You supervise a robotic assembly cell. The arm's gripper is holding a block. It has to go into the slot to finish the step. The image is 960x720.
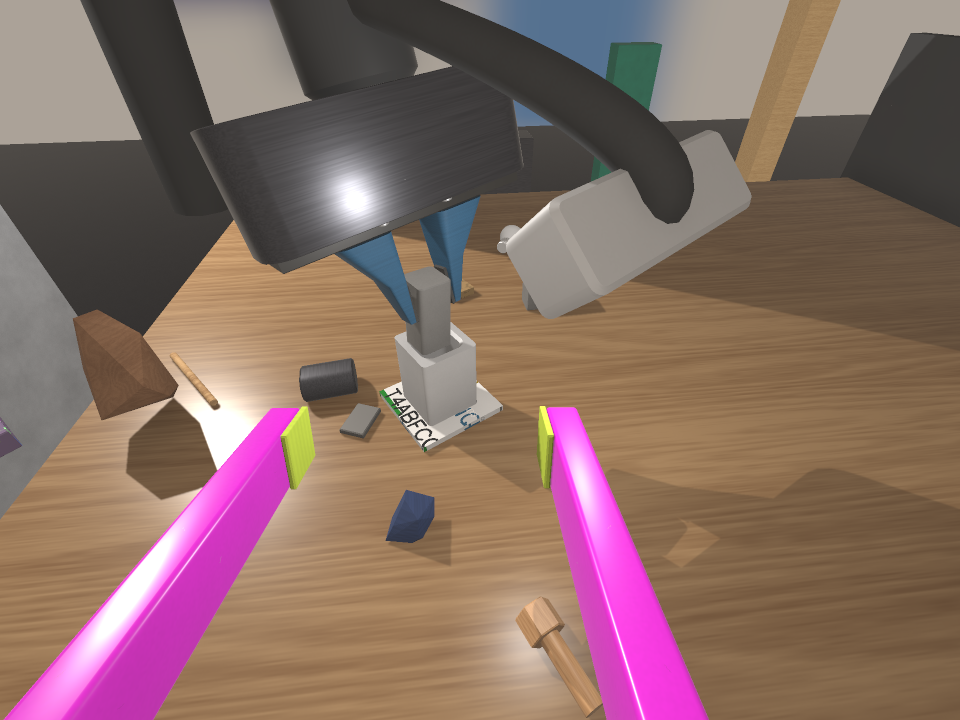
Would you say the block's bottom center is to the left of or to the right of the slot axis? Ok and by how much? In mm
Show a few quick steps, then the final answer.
Bottom at x=428, y=342, slot at x=434, y=340
Gap along the axis ≈ 0.7 mm
Pushed straight in, it lands at x=428, y=343
Its miss has a component of 6.0 px left
Scale that way ≈ 1.75 px/mm
Offset = 6.0 / 1.75 = 3.4 mm
=> left, 3.4 mm
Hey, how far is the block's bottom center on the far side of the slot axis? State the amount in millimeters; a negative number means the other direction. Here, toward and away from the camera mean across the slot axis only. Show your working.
Bottom at x=428, y=342, slot at x=434, y=340
Gap along the axis ≈ 0.7 mm
Pushed straight in, it lands at x=428, y=343
Its miss has a component of 1.9 px to the near side
Scale that way ≈ 1.05 px/mm
Offset = 1.9 / 1.05 = 1.8 mm
=> -1.8
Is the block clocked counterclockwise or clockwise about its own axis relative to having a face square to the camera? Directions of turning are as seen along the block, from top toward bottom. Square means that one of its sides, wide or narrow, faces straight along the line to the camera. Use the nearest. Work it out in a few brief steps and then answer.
Across its bottom, its midline runs from x=415, y=347 to x=442, y=336
Square to the camera, that would run from x=412, y=342 to x=444, y=341
So it's rolled about 32° counterclockwise
=> counterclockwise
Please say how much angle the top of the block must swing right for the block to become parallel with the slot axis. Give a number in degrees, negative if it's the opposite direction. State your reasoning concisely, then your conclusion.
Bottom at x=428, y=342
30 mm back along its center line: x=426, y=296
If it were straight, that would be at x=424, y=297
The difference has a component of 2.7 px right
At about 1.9 px/mm, that's 2.7 / 1.9 = 1.4 mm
Its top leans asin(1.4 / 30) = 3° that way, so its bottom points left
=> -3
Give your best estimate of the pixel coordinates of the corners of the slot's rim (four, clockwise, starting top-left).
x=406, y=338, x=441, y=324, x=463, y=343, x=427, y=358
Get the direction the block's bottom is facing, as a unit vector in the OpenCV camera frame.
[-0.04, 0.77, 0.63]
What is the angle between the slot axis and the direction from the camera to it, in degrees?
53 deg
